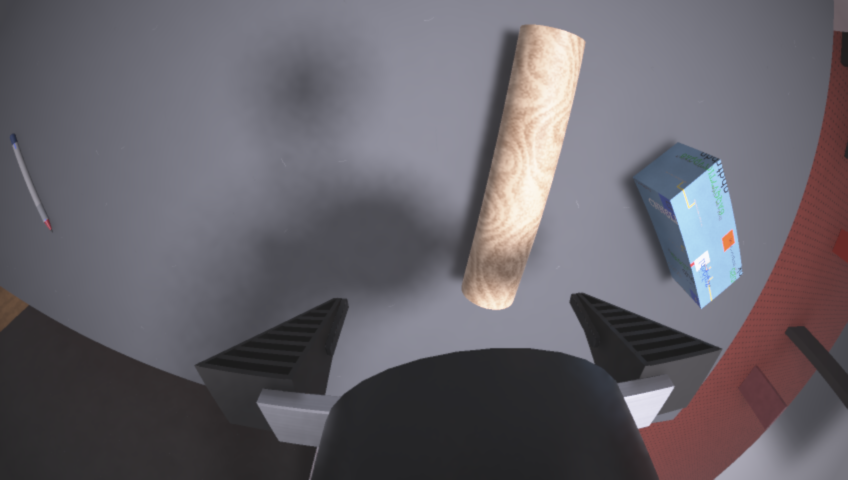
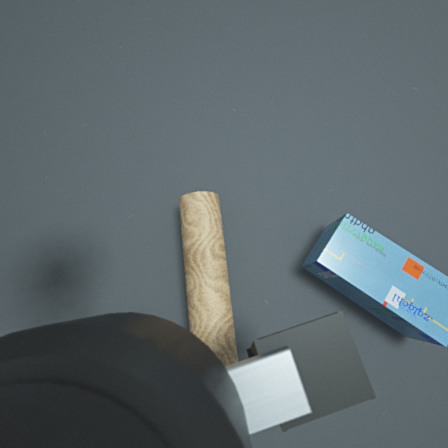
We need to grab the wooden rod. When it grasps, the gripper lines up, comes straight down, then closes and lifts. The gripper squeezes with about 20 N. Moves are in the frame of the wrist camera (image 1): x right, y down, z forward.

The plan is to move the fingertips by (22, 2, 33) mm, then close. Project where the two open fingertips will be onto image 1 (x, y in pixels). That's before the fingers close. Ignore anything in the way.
(407, 295) and (581, 289)

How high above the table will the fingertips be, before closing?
35 mm

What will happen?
The fingers miss it, and close on air.

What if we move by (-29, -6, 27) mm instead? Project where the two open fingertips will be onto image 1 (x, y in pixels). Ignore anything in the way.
(301, 277) and (487, 276)

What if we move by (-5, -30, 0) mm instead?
(335, 226) and (560, 223)

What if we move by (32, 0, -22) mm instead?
(430, 315) and (663, 301)

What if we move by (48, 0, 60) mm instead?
(457, 283) and (600, 278)

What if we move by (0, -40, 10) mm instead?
(353, 203) and (561, 200)

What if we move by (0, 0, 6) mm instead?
(351, 299) and (563, 295)

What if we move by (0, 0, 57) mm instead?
(370, 284) and (528, 281)
